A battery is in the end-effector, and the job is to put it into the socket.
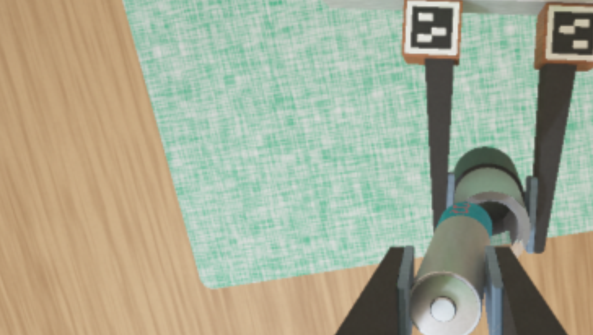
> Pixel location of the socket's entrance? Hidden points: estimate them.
(490, 229)
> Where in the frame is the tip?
(465, 227)
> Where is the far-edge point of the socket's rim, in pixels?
(491, 256)
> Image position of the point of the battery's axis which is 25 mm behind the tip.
(456, 260)
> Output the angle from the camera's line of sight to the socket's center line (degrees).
17
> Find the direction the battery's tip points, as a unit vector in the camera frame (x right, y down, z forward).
[0.16, -0.23, 0.96]
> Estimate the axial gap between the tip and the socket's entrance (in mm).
11.0
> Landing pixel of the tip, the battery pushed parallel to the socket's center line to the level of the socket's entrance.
(465, 215)
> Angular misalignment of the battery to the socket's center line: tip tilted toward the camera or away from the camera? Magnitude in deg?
0°
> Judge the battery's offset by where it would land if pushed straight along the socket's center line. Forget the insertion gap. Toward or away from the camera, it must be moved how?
Away from the camera
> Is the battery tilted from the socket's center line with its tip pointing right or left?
Right
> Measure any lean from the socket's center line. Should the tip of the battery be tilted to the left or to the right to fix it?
The tip should be tilted to the left.
